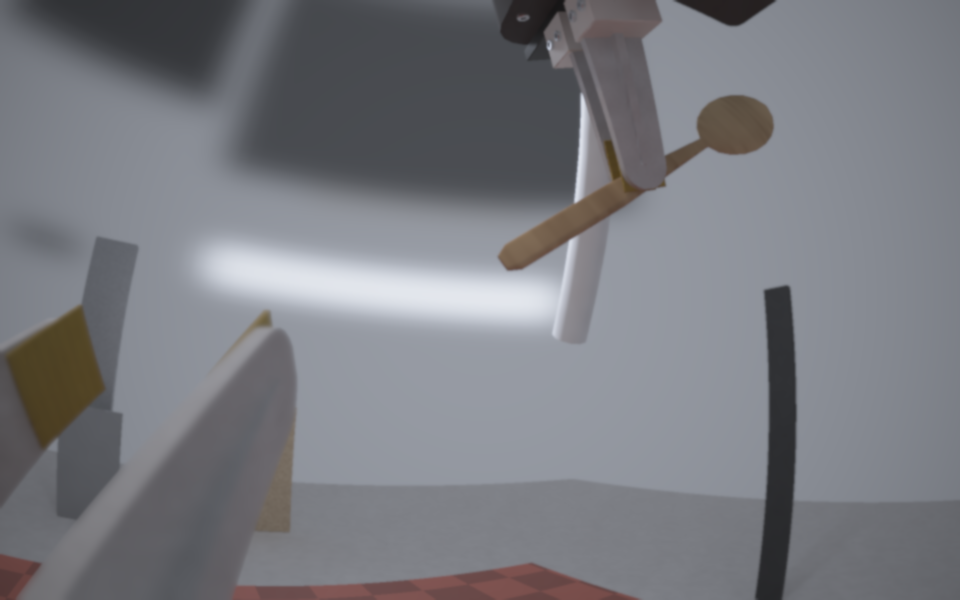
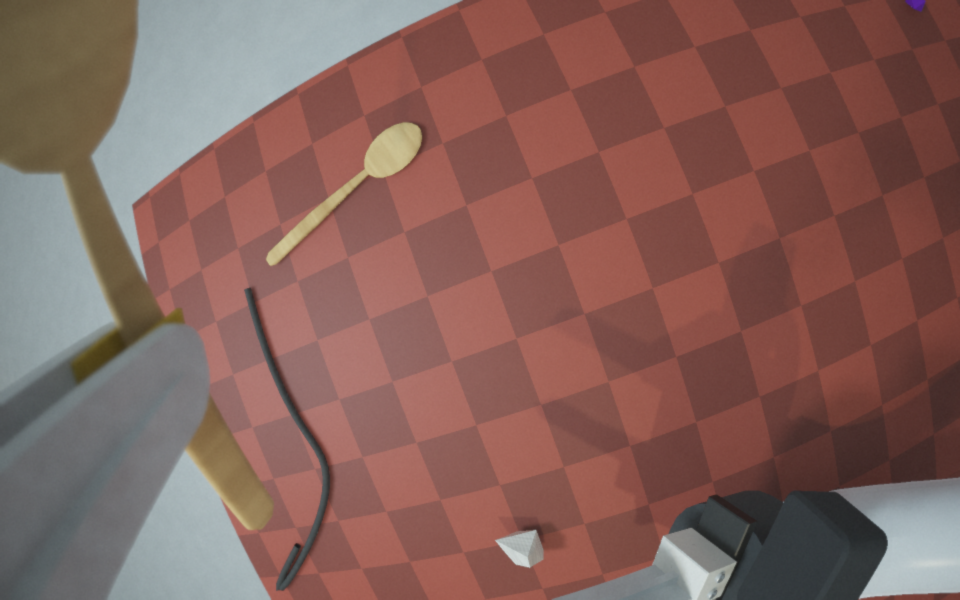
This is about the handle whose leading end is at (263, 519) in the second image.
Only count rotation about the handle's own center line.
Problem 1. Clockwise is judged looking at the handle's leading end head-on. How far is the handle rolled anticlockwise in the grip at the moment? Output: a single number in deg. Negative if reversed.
27
